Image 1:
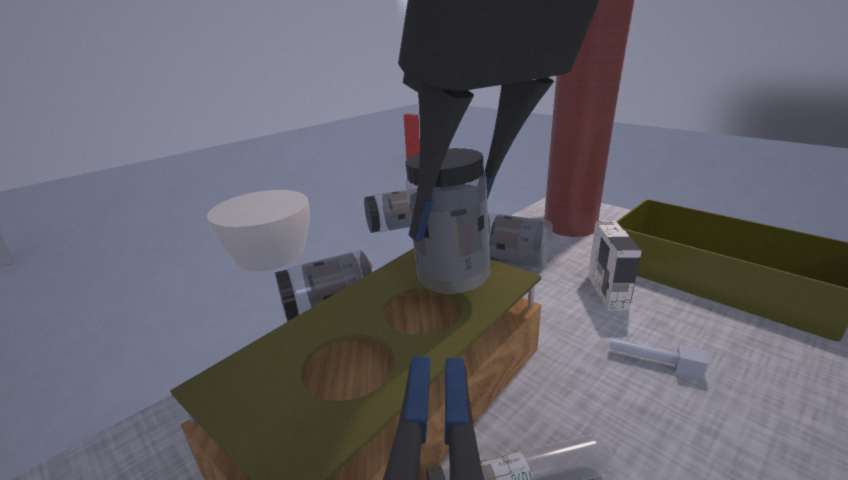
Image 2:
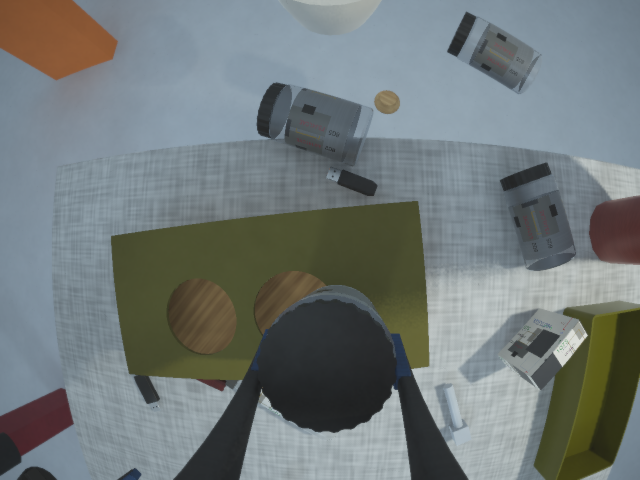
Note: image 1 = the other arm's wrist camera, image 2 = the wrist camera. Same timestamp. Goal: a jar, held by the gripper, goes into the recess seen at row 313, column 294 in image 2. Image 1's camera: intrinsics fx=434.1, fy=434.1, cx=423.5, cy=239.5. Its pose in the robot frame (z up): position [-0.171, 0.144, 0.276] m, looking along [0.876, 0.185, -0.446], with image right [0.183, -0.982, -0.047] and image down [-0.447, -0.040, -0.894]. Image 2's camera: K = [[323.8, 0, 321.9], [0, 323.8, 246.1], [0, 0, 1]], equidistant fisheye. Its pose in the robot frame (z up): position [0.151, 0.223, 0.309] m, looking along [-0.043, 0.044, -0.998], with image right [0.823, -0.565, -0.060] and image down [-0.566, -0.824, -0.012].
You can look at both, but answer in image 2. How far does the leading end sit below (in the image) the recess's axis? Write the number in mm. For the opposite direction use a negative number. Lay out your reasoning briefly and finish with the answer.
Leading end at (336, 327), recess at (294, 313)
Gap along the axis ≈ 18.2 mm
Pushed straight in, it lands at (336, 321)
Its miss has a component of 7.6 px toward the bottom of the picture
Scale that way ≈ 1.35 px/mm
Offset = 7.6 / 1.35 = 5.6 mm
Answer: 5.6

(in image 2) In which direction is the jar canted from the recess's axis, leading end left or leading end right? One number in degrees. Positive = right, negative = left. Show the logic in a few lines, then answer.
Leading end at (336, 327)
50 mm back along its center line: (332, 344)
If it were straight, that would be at (334, 349)
The difference has a component of 2.5 px left
At about 1.96 px/mm, that's 2.5 / 1.96 = 1.3 mm
Its back end leans asin(1.3 / 50) = 1° that way, so its leading end points right
Answer: 1

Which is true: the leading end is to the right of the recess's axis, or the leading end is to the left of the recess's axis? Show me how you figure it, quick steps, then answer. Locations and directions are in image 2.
Leading end at (336, 327), recess at (294, 313)
Gap along the axis ≈ 18.2 mm
Pushed straight in, it lands at (336, 321)
Its miss has a component of 42.5 px right
Scale that way ≈ 1.39 px/mm
Offset = 42.5 / 1.39 = 30.6 mm
Answer: Right

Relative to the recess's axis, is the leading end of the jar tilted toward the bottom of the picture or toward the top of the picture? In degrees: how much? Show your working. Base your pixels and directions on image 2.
Leading end at (336, 327)
50 mm back along its center line: (332, 344)
If it were straight, that would be at (334, 349)
The difference has a component of 4.9 px toward the top of the picture
At about 1.85 px/mm, that's 4.9 / 1.85 = 2.6 mm
Its back end leans asin(2.6 / 50) = 3° that way, so its leading end points toward the bottom of the picture
Answer: 3 deg down

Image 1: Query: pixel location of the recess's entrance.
(422, 309)

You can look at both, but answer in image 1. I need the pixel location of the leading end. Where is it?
(453, 275)

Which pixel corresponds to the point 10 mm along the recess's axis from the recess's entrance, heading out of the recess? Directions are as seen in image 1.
(421, 298)

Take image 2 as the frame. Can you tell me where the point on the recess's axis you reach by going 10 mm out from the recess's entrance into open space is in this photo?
(292, 315)

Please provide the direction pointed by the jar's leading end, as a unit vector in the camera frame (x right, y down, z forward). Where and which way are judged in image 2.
[0.09, 0.06, 0.99]

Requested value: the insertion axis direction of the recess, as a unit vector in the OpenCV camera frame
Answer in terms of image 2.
[0.06, 0.01, 1.00]

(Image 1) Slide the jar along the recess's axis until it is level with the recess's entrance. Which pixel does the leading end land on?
(454, 294)

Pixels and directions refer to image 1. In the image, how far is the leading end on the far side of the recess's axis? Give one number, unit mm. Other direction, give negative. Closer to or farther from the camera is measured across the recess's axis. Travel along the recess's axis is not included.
17.9

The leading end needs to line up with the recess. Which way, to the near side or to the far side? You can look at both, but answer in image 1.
Near side
